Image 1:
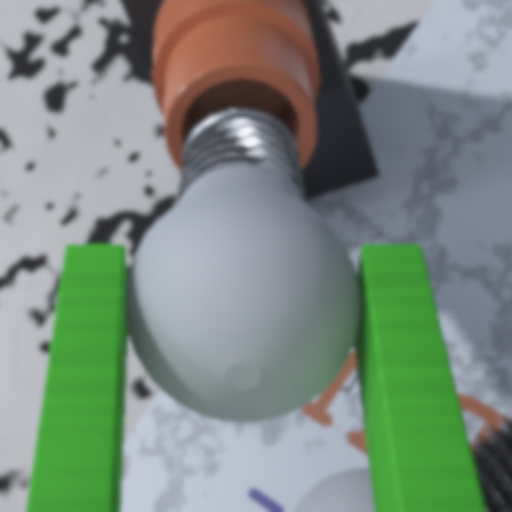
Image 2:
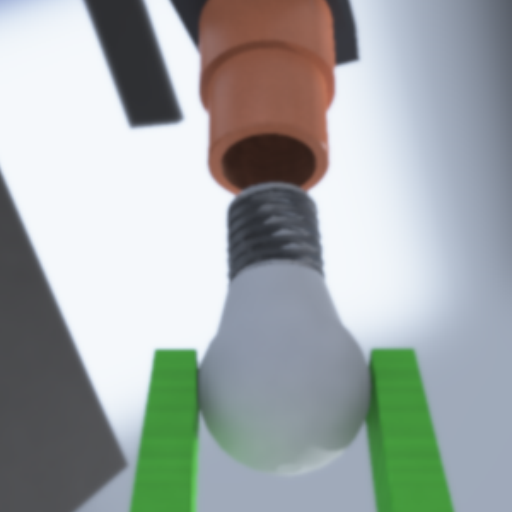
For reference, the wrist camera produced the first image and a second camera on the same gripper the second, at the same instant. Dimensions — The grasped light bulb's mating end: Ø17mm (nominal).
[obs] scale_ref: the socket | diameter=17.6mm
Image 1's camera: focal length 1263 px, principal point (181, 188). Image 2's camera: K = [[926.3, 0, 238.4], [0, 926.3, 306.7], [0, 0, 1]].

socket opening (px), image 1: (240, 132)

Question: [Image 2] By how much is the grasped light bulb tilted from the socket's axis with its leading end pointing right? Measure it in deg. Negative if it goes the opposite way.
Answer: -2

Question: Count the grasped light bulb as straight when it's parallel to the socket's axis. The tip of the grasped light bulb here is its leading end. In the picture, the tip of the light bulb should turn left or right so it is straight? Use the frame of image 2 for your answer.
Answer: right
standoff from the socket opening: 10 mm
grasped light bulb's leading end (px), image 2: (271, 210)
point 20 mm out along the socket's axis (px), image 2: (270, 256)
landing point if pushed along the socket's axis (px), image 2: (270, 168)
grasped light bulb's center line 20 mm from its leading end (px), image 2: (278, 306)
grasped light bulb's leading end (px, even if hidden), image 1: (240, 159)
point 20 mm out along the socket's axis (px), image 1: (246, 201)

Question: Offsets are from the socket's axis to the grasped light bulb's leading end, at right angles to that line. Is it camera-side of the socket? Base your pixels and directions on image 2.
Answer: No.

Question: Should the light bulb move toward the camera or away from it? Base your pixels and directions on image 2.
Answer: toward
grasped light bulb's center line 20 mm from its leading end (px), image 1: (241, 235)
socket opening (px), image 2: (268, 165)
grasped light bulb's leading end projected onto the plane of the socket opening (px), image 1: (237, 128)
